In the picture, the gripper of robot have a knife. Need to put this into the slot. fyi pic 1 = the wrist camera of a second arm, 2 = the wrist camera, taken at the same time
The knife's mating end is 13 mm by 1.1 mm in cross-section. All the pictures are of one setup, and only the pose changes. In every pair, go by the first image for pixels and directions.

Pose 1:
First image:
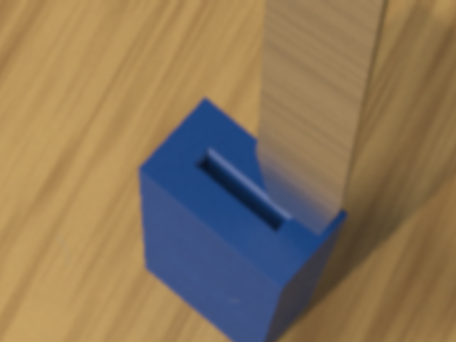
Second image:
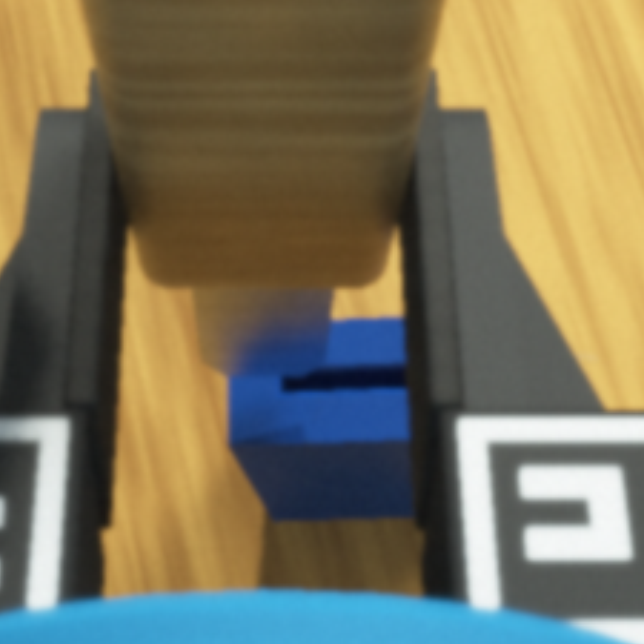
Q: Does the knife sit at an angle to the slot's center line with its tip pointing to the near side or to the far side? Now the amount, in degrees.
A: 8 degrees to the near side

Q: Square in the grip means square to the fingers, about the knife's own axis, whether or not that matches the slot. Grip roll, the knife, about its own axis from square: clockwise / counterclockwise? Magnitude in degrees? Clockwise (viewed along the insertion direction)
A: 0 degrees

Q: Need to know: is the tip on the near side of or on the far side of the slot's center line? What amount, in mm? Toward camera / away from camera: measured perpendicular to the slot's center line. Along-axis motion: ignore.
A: 3.7 mm to the near side
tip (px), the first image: x=295, y=216

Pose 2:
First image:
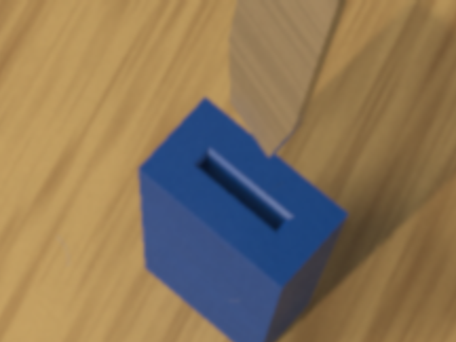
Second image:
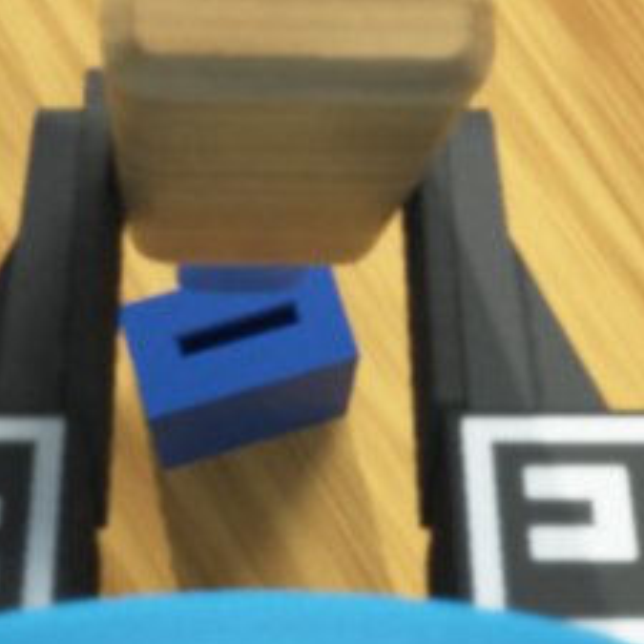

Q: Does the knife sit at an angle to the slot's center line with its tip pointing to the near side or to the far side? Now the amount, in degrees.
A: 7 degrees to the near side

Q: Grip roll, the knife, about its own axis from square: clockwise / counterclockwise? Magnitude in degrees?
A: 0 degrees

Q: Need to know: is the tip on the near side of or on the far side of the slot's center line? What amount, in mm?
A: 0.4 mm to the near side
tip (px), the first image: x=251, y=128
